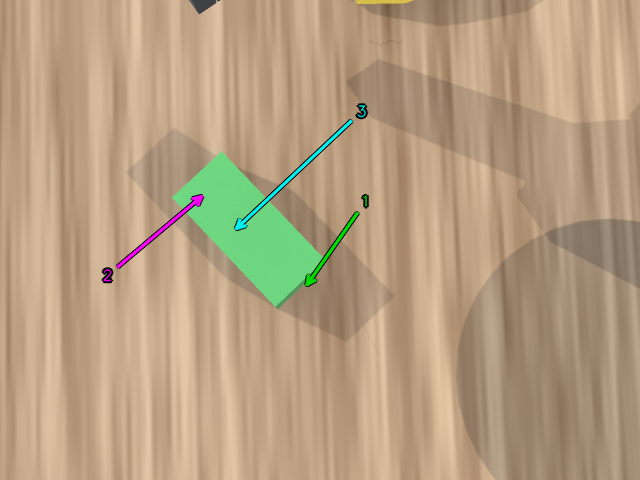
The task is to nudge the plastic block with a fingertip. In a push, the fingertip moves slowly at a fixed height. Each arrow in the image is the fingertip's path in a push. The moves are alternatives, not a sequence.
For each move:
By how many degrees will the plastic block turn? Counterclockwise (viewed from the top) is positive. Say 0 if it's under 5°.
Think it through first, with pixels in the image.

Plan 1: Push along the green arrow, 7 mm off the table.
Center of mass: [250, 232]
Path: [357, 213] to [307, 284]
Looking along the push, its line passes 24 mm left of the center of mass.
Pushing on the left turns it clockwise.
Answer: -29

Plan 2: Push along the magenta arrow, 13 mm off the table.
Center of mass: [250, 232]
Path: [118, 266] to [201, 196]
Looking along the push, its line passes 18 mm left of the center of mass.
Pushing on the left turns it clockwise.
Answer: -26
